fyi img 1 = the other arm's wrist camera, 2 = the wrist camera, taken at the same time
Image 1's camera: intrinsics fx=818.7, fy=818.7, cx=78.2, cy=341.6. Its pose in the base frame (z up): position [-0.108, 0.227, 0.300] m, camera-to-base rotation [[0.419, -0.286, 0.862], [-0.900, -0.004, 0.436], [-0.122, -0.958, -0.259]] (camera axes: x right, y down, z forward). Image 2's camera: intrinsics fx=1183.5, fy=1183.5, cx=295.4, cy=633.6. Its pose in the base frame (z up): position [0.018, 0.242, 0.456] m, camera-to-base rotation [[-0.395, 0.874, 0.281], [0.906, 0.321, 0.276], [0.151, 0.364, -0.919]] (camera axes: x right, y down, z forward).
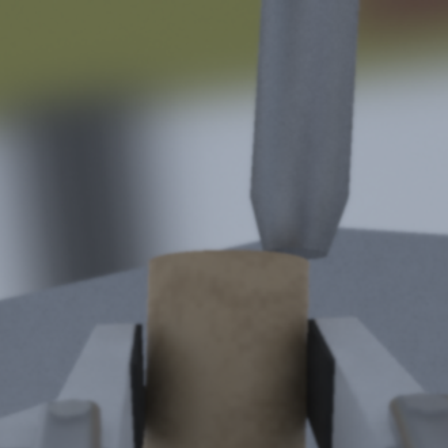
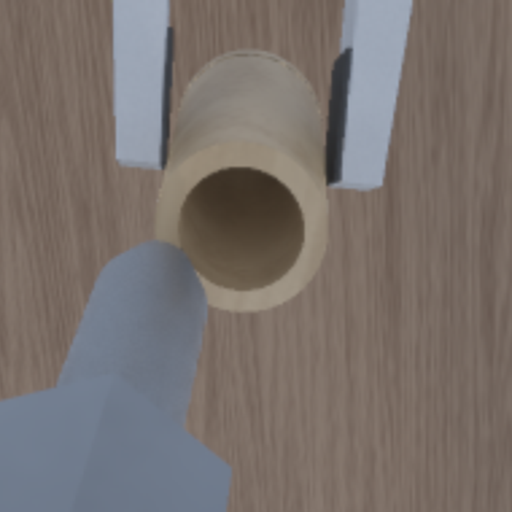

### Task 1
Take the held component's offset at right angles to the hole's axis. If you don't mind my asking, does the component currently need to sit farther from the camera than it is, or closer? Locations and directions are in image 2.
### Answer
closer

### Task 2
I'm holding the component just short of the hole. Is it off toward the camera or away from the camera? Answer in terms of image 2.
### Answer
It's off away from the camera.

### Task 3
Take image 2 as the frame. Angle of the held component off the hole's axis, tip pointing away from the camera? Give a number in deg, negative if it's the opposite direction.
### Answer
-1

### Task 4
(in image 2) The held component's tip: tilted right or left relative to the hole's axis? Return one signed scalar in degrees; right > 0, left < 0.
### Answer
+2

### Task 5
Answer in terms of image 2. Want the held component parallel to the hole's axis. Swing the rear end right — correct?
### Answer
Yes
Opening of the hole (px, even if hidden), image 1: [227, 263]
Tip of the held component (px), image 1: [295, 254]
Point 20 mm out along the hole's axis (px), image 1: [230, 140]
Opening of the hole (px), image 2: [241, 230]
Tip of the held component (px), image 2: [159, 275]
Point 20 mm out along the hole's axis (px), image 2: [236, 290]
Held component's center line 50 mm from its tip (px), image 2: [104, 461]
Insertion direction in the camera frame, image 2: [0.00, -0.65, 0.76]
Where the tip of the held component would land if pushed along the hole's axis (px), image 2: [160, 266]
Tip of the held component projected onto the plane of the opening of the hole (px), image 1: [295, 271]
